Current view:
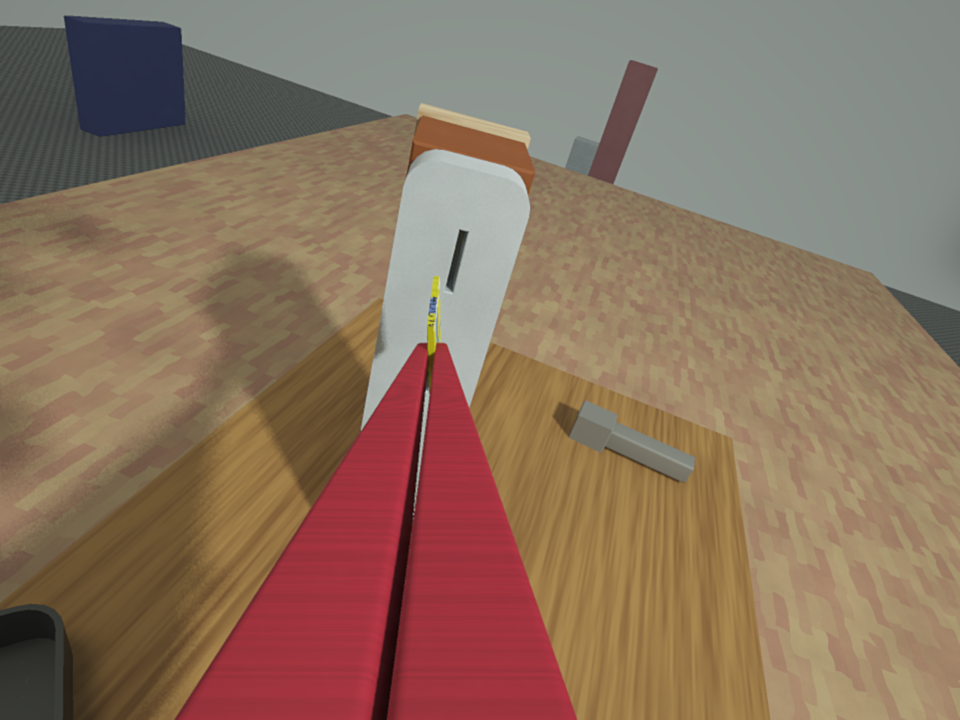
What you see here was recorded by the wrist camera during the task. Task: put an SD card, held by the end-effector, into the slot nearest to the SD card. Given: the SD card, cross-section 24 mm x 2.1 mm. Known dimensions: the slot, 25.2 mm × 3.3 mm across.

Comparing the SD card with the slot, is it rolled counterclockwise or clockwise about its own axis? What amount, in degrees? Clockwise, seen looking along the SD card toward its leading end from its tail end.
counterclockwise, 13°
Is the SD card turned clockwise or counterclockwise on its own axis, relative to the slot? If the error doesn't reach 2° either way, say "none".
counterclockwise
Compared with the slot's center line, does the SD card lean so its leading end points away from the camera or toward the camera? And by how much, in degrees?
0°
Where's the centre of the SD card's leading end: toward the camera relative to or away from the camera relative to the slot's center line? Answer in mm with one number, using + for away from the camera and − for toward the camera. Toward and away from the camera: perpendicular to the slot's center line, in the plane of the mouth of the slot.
5.8
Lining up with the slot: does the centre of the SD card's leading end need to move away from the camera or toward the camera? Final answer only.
toward
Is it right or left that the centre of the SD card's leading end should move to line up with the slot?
right
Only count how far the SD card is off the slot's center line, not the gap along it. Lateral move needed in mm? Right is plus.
5.2 mm
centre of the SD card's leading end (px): (437, 308)
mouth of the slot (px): (455, 262)
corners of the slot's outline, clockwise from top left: (459, 229), (468, 232), (452, 293), (444, 291)
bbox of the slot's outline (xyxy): [444, 229, 468, 293]
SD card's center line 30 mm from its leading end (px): (431, 357)
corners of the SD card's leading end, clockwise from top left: (433, 275), (439, 275), (440, 338), (434, 338)
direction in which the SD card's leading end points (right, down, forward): [-0.01, -0.56, 0.83]
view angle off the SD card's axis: 29°
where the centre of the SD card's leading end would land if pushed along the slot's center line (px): (440, 275)
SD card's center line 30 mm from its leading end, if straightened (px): (431, 357)
